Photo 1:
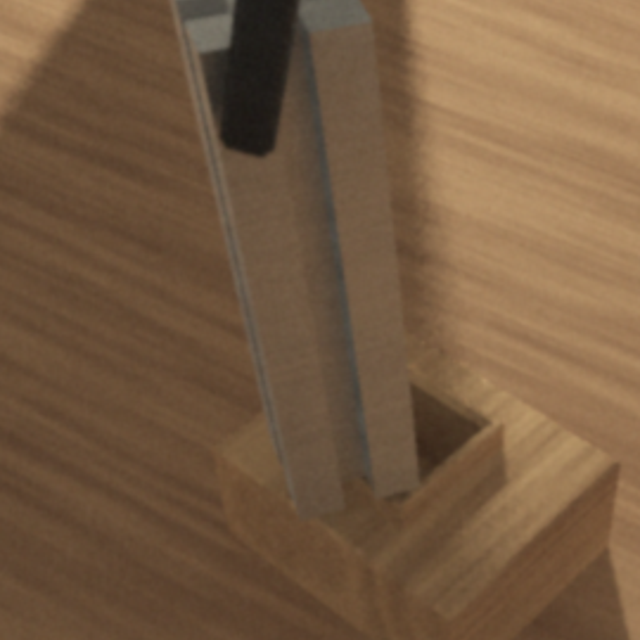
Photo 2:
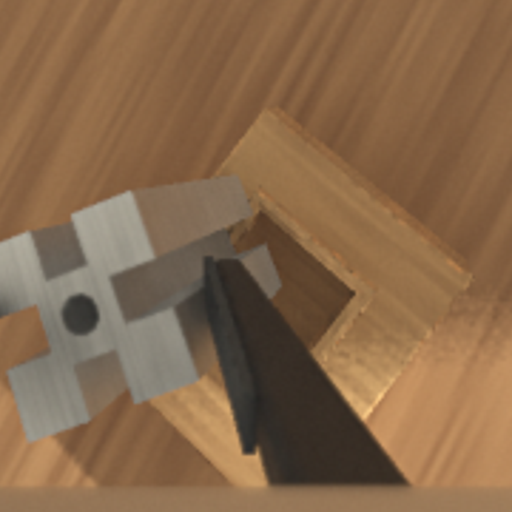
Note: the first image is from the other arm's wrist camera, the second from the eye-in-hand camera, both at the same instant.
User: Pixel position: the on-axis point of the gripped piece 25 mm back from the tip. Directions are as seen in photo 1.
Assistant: (325, 350)

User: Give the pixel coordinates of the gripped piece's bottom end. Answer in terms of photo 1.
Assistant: (343, 461)

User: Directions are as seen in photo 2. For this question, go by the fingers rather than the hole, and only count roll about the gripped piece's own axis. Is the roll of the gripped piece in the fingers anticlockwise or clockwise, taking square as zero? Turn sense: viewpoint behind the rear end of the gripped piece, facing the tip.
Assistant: anticlockwise

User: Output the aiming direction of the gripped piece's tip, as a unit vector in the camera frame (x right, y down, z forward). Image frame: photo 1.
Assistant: [-0.02, 0.65, 0.76]

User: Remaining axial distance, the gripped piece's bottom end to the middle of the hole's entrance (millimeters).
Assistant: 2 mm

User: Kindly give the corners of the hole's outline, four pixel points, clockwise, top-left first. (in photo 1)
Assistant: (310, 429), (395, 367), (483, 423), (400, 491)

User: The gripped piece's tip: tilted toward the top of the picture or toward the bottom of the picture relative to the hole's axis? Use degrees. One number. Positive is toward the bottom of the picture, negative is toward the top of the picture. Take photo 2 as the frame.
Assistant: 3

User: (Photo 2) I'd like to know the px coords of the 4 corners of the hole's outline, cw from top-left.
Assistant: (259, 210), (356, 294), (282, 390), (188, 302)

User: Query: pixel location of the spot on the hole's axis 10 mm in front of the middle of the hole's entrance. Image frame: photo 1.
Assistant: (396, 385)

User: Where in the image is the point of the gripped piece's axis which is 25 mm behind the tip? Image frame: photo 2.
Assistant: (181, 262)

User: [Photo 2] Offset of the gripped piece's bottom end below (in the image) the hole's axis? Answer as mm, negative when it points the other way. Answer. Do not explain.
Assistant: -8

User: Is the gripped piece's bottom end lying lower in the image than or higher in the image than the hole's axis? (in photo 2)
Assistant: higher

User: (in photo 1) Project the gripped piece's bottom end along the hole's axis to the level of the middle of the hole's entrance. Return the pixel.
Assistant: (344, 470)

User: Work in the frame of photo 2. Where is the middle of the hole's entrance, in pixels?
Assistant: (270, 298)

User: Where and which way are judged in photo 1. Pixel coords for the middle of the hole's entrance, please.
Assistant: (398, 426)

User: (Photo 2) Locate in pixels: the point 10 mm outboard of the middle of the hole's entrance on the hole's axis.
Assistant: (263, 309)

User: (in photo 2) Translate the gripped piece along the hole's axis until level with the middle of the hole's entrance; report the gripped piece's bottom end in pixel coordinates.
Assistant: (210, 247)

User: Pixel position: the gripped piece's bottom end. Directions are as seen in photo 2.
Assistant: (208, 248)

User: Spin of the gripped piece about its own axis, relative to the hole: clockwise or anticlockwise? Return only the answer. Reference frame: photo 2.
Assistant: clockwise

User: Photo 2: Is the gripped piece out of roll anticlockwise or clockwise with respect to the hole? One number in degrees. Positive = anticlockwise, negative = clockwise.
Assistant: -29
